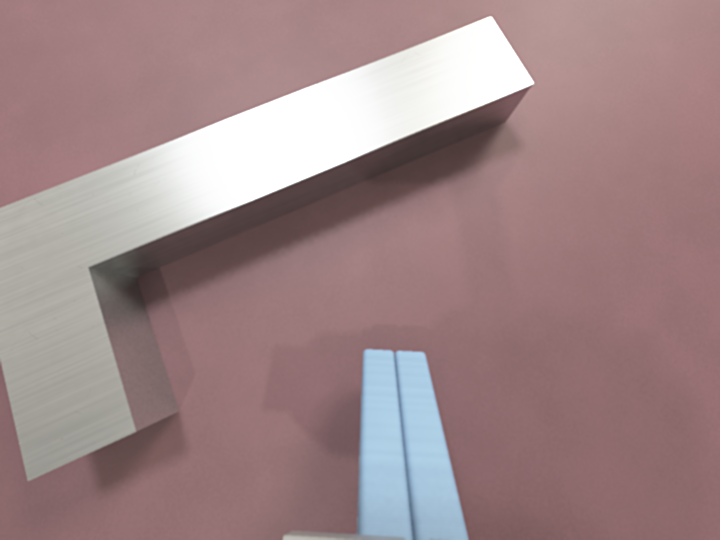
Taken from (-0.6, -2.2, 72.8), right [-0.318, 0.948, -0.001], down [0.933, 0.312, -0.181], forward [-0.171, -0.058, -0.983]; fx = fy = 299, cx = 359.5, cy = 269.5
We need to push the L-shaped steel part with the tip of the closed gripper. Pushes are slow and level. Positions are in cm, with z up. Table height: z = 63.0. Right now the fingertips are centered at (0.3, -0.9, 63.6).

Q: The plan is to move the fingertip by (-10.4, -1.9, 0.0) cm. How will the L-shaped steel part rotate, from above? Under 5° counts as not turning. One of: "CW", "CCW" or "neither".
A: CCW

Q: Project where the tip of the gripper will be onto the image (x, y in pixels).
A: (427, 62)

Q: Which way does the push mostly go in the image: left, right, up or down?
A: up

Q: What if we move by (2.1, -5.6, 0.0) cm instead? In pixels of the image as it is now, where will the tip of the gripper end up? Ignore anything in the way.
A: (191, 373)
